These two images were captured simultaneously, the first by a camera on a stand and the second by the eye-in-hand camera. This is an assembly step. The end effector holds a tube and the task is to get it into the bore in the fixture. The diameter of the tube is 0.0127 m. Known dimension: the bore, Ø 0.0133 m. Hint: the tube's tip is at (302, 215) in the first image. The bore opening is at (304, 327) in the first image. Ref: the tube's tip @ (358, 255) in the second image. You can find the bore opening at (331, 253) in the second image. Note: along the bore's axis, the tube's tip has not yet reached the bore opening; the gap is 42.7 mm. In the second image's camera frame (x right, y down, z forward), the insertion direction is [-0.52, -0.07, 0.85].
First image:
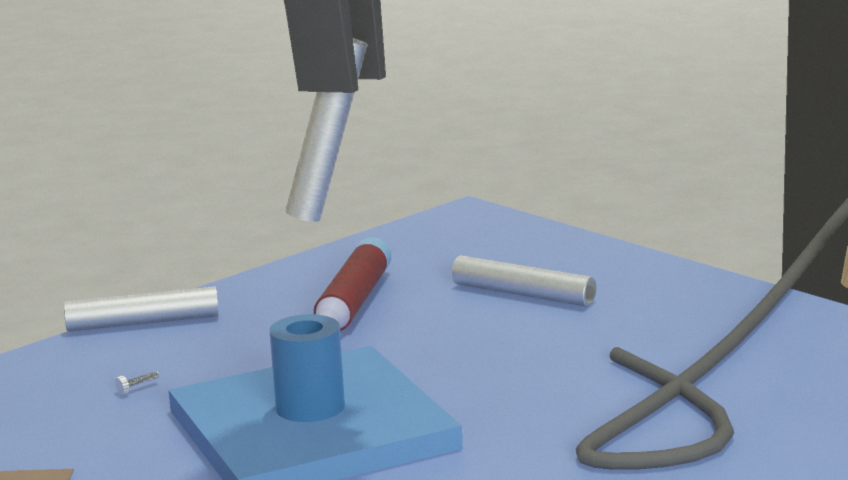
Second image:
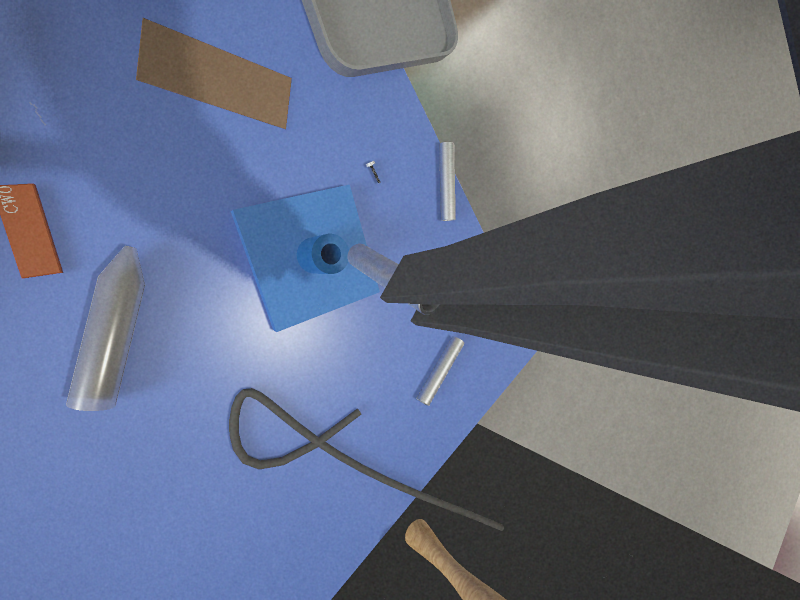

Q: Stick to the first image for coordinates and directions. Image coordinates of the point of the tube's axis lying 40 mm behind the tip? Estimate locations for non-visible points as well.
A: (331, 106)
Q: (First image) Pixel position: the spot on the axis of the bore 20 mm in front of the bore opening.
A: (300, 275)
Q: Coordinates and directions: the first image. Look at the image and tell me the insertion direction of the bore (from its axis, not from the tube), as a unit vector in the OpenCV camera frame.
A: [0.05, 0.94, 0.34]
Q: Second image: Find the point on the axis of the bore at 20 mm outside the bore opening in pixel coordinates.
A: (343, 252)
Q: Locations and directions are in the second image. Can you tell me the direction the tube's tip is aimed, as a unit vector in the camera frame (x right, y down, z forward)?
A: [-0.55, -0.38, 0.75]
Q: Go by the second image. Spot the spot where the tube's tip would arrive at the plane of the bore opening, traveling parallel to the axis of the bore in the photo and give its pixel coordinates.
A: (329, 257)
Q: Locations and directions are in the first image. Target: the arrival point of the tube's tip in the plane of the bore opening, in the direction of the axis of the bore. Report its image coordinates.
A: (310, 328)
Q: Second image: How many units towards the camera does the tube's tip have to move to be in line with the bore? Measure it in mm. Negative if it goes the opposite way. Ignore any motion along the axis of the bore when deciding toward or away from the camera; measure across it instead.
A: -1.7
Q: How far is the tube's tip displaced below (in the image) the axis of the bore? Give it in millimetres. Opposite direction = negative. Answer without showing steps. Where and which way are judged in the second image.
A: +2.1
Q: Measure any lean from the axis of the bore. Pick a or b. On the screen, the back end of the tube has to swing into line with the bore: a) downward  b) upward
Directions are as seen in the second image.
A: b
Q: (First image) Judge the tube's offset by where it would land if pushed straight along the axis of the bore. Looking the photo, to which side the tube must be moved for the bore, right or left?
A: Left
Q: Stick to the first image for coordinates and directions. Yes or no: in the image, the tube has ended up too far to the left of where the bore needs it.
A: No
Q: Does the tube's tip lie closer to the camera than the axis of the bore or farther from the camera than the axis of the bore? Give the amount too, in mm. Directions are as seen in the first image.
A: Closer, 1.4 mm
